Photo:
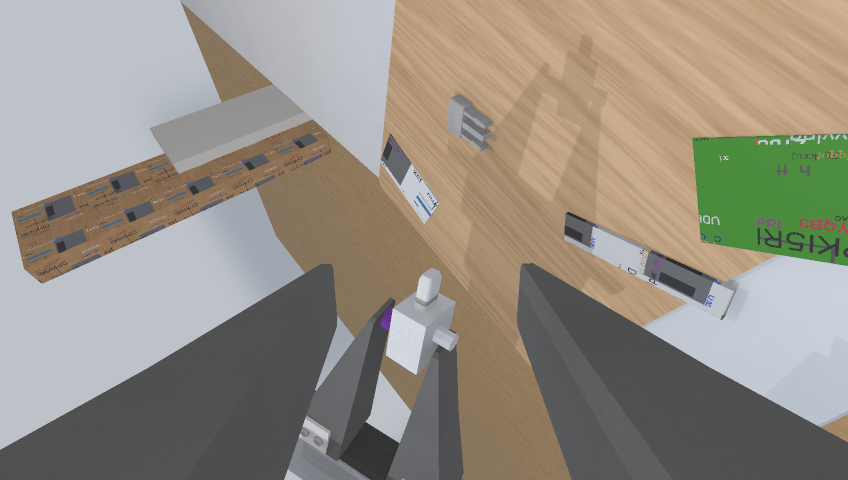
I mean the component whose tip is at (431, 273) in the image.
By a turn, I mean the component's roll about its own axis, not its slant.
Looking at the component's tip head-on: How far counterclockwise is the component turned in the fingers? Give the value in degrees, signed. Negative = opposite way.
-9
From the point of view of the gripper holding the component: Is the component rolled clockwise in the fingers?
No
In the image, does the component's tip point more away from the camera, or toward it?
Toward
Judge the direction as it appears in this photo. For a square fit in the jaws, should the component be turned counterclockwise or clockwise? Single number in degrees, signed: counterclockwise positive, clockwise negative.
9
